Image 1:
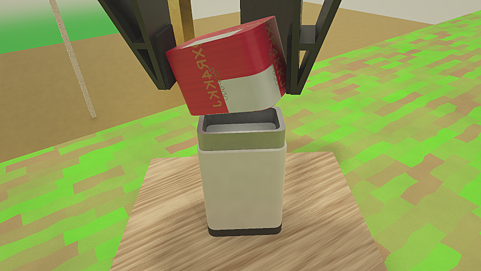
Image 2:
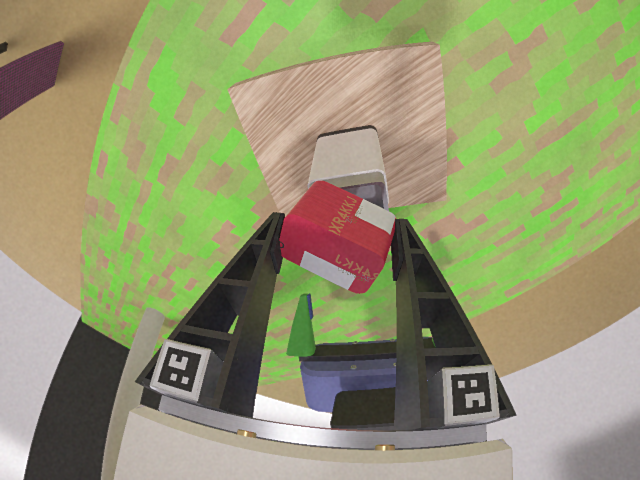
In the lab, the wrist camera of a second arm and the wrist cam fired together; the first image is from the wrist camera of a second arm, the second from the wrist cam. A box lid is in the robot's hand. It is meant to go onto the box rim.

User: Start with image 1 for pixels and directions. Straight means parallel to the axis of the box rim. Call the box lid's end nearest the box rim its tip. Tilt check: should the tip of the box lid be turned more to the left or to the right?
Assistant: left
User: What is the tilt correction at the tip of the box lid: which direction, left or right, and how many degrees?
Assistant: Left, 15°
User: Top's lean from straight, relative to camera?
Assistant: 8° away from the camera.
